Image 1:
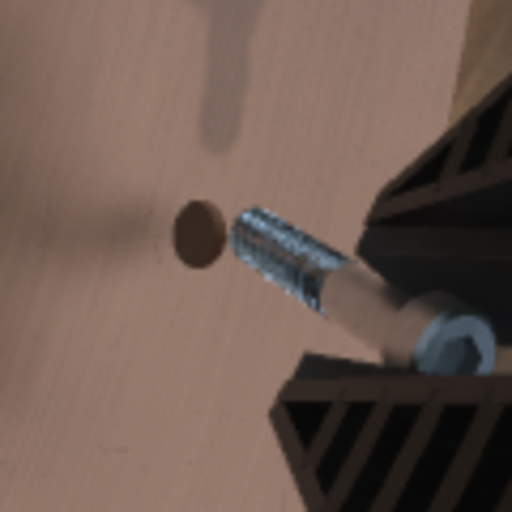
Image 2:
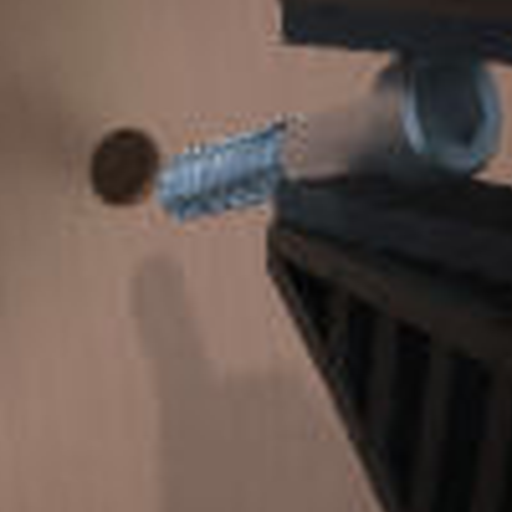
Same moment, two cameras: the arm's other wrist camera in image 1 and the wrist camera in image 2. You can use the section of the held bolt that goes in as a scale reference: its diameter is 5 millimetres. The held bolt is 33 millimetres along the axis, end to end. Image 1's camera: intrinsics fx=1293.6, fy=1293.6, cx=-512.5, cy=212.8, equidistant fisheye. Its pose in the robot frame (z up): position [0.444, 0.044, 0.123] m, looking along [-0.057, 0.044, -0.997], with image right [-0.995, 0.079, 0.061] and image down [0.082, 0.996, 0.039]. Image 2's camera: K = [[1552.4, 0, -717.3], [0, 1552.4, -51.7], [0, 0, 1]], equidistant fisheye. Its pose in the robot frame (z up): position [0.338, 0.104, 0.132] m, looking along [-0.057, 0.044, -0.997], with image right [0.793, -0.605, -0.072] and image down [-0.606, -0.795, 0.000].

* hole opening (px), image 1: (199, 234)
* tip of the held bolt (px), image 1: (251, 234)
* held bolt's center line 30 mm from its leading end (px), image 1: (436, 351)
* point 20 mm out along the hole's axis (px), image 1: (335, 247)
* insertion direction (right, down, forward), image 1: [-0.06, -0.04, 1.00]
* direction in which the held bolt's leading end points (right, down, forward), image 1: [0.10, -0.25, 0.96]
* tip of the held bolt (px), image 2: (183, 187)
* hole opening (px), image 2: (126, 168)
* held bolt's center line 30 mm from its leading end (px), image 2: (431, 117)
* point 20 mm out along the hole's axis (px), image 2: (254, 207)
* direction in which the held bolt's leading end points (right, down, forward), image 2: [0.05, 0.26, 0.96]
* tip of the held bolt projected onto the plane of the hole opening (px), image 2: (132, 171)
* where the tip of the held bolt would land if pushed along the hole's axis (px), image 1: (197, 229)
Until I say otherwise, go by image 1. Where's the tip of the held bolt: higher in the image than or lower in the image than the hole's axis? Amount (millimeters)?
0 mm
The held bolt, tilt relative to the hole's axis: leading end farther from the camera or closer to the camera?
farther
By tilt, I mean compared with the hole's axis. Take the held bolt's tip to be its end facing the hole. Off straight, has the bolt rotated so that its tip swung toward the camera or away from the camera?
Away from the camera
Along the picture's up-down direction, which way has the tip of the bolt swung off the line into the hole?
Upward
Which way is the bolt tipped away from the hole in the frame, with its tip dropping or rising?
rising
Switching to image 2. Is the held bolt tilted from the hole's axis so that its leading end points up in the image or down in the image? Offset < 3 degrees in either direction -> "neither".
down
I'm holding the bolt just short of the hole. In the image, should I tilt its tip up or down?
Up
